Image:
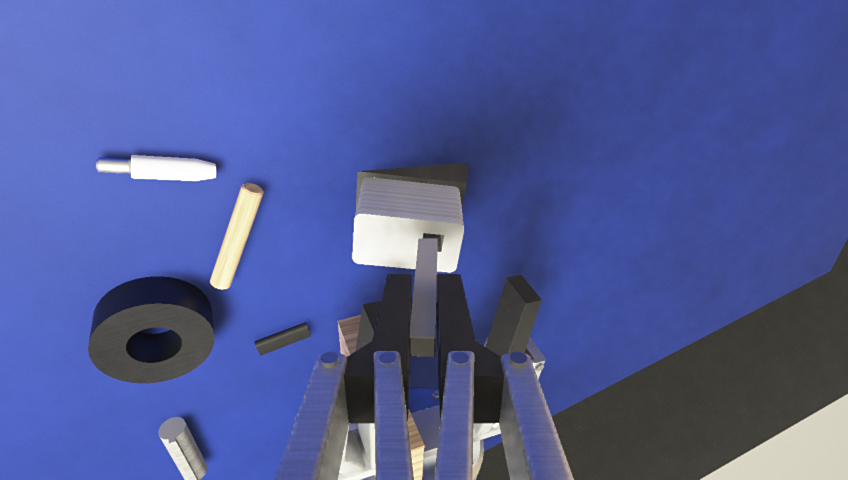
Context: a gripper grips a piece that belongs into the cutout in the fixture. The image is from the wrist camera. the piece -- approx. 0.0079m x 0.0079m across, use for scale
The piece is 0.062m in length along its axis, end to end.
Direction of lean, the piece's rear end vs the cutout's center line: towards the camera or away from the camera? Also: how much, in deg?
towards, 6°
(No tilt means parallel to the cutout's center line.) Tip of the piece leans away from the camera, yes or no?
Yes
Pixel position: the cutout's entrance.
(432, 242)
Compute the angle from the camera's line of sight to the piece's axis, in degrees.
30°
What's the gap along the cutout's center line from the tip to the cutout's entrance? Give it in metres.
0.0073 m
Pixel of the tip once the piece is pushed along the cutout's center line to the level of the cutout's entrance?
(427, 236)
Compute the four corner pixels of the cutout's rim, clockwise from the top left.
(423, 233), (444, 235), (441, 252), (420, 250)
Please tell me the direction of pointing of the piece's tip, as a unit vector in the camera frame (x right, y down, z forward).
[0.04, -0.49, 0.87]
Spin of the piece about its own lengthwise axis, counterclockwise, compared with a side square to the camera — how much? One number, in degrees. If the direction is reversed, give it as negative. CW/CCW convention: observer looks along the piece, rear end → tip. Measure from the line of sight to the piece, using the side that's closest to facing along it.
2
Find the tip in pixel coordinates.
(428, 246)
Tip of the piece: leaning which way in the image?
Right
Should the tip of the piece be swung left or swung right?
It should be swung left.
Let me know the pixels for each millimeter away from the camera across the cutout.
1.9
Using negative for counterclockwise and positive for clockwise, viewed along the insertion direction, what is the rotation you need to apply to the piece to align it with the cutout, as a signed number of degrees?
+7°
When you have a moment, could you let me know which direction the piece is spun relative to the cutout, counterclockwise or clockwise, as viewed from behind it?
Counterclockwise
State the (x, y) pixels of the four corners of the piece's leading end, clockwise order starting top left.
(419, 238), (436, 239), (436, 253), (419, 253)
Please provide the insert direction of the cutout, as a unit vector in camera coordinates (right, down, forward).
[0.00, -0.58, 0.82]
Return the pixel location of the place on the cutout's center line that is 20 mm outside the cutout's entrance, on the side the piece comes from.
(433, 271)
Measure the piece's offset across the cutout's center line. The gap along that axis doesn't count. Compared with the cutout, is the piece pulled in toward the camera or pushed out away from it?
Pulled in
